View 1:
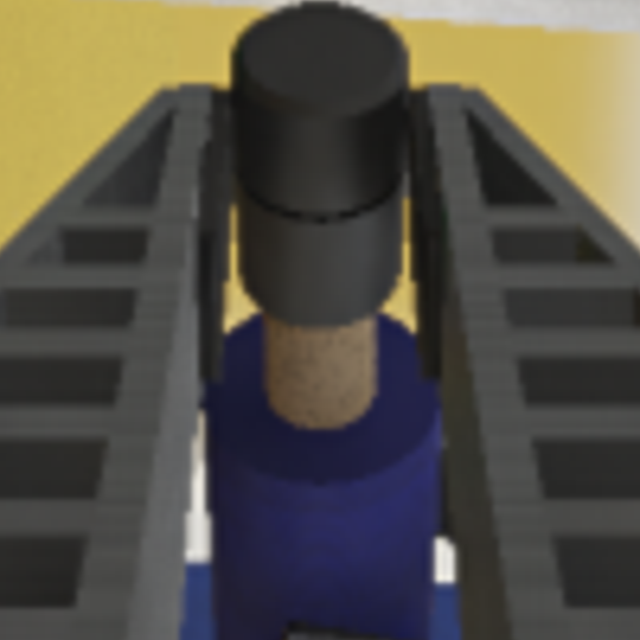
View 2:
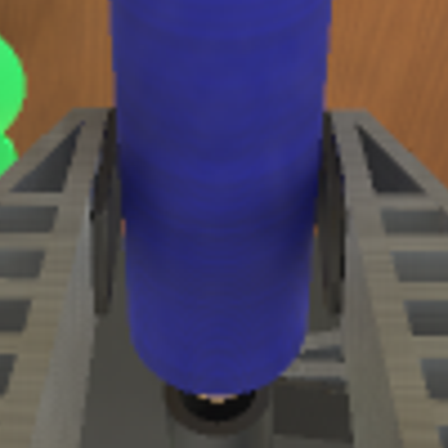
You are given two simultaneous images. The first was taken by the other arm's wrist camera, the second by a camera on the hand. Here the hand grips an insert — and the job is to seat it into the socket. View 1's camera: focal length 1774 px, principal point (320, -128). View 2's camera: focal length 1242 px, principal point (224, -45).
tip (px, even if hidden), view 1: (319, 294)
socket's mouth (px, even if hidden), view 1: (319, 266)
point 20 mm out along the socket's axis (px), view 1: (319, 419)
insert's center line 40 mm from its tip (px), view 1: (322, 592)
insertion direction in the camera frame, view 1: [0.00, -0.83, -0.56]
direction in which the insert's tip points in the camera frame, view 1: [-0.01, -0.85, -0.52]
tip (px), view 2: (217, 371)
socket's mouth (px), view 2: (218, 387)
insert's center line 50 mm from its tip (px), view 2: (219, 85)
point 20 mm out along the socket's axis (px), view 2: (210, 288)
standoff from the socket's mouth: 3.4 mm
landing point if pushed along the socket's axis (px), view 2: (218, 387)
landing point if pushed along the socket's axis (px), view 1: (319, 266)

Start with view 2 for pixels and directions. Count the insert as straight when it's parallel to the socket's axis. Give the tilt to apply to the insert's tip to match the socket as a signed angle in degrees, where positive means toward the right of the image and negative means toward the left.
+3°
